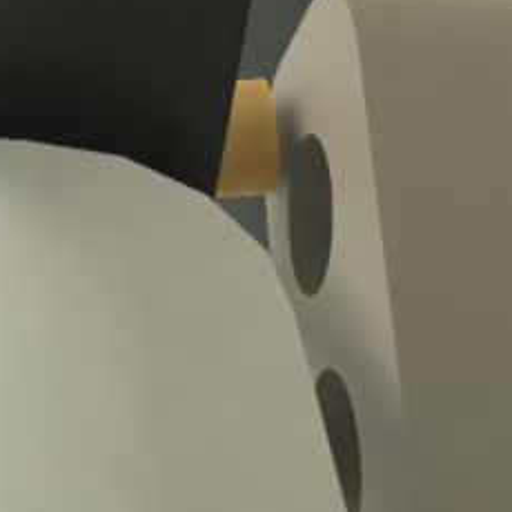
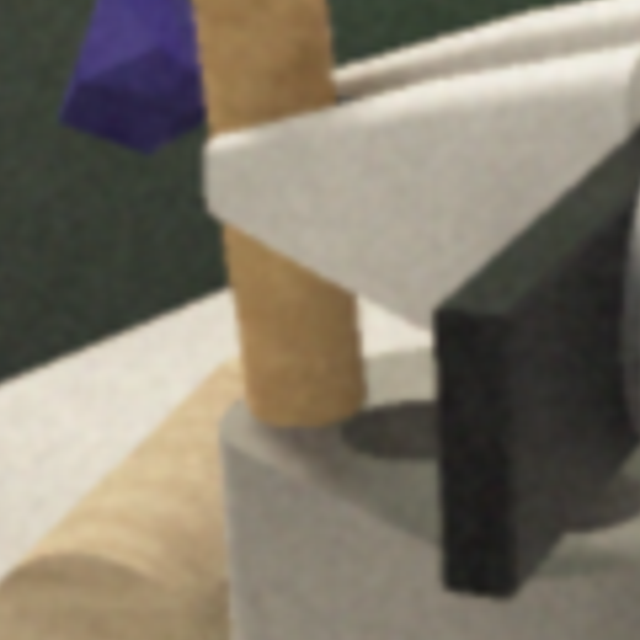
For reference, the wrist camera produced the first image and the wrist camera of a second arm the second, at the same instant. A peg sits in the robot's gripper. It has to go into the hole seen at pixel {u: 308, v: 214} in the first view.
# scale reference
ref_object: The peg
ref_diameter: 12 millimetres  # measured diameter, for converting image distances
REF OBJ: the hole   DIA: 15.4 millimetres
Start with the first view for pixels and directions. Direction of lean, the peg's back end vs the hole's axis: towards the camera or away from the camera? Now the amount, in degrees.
Away, 4.6°

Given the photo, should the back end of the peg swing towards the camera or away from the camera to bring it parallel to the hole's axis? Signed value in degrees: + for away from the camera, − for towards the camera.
-4.6

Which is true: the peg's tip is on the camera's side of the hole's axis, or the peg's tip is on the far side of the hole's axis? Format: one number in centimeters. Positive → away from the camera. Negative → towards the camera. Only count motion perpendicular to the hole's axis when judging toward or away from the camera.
0.9

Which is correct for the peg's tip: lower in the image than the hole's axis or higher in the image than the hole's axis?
Higher
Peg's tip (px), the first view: (267, 136)
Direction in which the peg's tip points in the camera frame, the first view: [1.00, -0.07, -0.05]
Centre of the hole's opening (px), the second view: (418, 429)
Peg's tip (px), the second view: (307, 397)
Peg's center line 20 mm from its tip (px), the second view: (286, 218)
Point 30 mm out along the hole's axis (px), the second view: (407, 141)
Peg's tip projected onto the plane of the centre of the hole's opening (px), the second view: (308, 414)
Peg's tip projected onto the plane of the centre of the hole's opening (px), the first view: (285, 136)

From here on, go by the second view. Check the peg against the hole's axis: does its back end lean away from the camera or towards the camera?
Towards

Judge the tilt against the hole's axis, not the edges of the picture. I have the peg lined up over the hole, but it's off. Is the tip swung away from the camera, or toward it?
Away from the camera.
